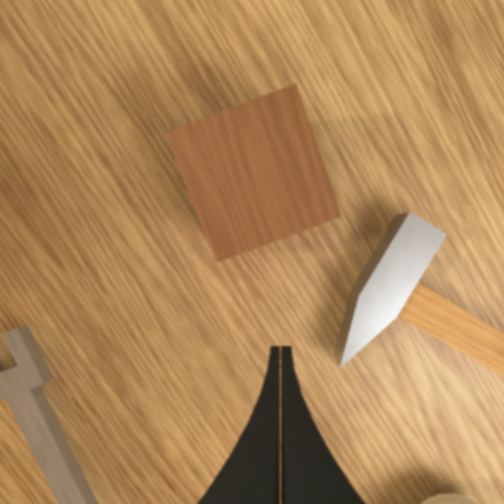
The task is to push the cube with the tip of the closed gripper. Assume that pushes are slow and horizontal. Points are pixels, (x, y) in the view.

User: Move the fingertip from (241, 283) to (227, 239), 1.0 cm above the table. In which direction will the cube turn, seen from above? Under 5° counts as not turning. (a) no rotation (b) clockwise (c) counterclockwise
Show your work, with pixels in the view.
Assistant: In the view, it goes mostly up.
The center of mass is at (259, 184). Projected to the push's height, it's at (261, 189).
The push's line passes left of the center of mass.
Pushing up, left of the center of mass, turns it clockwise.
Answer: b
